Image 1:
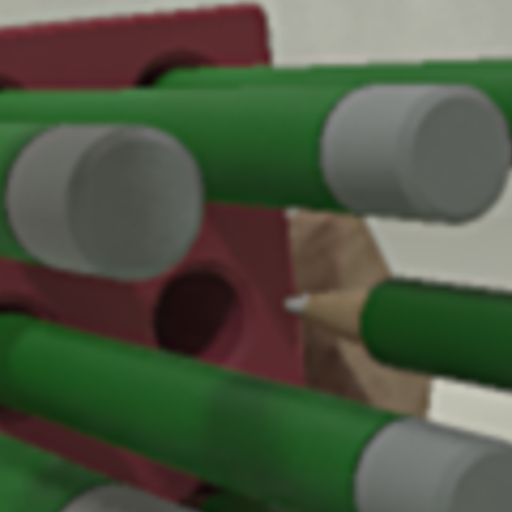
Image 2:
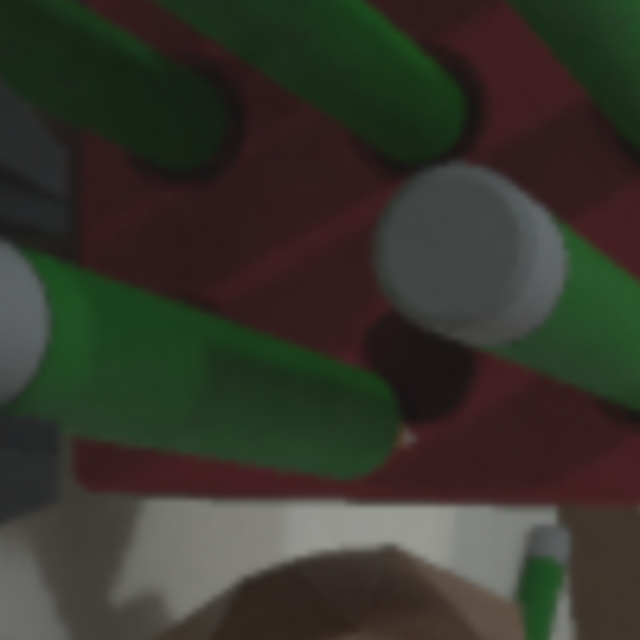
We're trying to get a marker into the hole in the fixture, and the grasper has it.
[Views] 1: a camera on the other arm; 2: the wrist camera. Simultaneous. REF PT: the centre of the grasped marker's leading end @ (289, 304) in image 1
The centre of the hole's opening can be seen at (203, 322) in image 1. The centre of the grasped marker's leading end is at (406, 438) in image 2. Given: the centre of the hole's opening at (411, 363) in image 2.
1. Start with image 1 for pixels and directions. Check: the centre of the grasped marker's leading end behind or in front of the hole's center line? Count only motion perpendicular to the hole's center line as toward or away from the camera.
behind

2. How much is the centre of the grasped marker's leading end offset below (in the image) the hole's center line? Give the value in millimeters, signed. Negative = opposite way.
-5.0

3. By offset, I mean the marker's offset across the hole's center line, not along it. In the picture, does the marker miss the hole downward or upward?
It misses upward in the picture.
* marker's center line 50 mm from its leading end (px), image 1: (482, 336)
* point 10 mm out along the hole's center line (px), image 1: (234, 328)
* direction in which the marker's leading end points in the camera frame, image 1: [-0.43, 0.06, 0.90]
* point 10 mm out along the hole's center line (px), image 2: (392, 357)
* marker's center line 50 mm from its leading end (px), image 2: (296, 410)
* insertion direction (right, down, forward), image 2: [0.30, -0.01, 0.95]
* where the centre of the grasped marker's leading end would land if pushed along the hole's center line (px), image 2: (423, 441)
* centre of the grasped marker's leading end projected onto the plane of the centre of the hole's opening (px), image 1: (259, 299)
